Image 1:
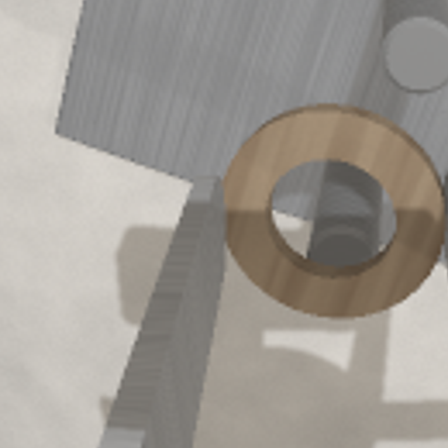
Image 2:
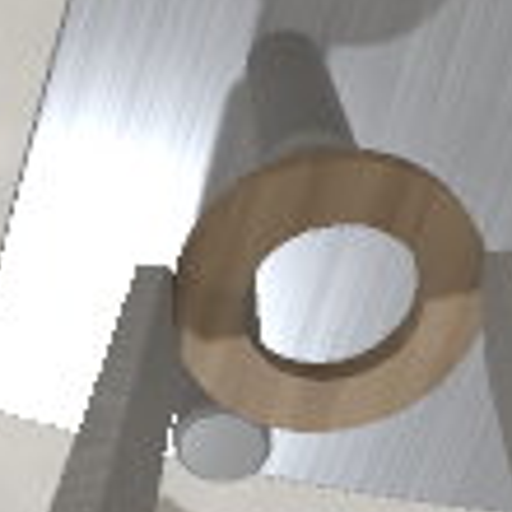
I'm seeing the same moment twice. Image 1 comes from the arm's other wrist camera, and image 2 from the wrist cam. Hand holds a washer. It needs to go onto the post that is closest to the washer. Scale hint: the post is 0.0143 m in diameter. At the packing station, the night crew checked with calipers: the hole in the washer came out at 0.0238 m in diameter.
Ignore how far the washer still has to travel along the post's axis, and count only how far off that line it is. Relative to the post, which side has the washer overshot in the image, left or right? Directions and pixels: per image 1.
Left
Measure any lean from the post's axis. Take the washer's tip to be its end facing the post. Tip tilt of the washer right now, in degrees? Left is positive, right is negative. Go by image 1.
-6°
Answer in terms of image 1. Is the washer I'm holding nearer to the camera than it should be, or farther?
It's nearer than it should be.
